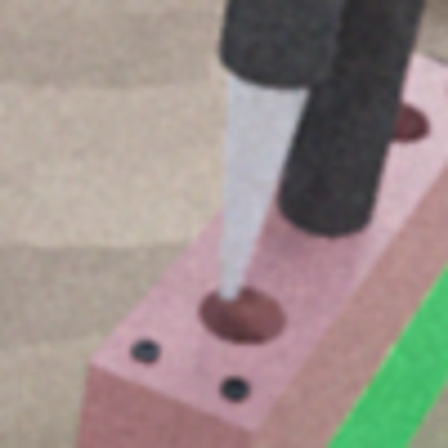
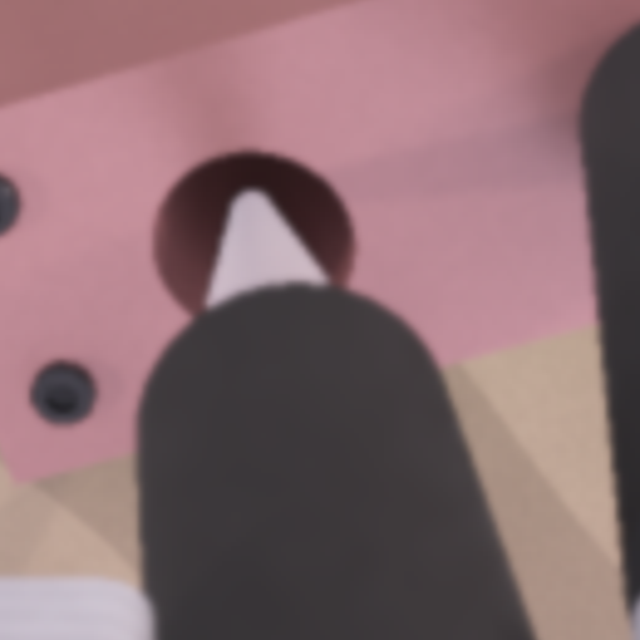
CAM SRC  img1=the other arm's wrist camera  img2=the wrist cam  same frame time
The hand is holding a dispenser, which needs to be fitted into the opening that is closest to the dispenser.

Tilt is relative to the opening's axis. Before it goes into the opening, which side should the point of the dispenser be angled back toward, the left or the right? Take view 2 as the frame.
It should be angled back toward the right.

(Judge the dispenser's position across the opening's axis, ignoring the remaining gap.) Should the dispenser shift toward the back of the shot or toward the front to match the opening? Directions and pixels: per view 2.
Toward the back

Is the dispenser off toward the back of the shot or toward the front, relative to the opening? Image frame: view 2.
Toward the front

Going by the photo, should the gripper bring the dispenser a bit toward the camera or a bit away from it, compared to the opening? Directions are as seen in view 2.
A bit away from the camera, 3.1 mm.

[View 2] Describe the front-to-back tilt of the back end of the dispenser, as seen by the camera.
Leaning toward the camera

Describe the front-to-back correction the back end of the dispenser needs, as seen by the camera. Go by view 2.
Leaning away from the camera

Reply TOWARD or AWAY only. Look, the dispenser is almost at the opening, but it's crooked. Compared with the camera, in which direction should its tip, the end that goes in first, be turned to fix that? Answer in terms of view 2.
TOWARD
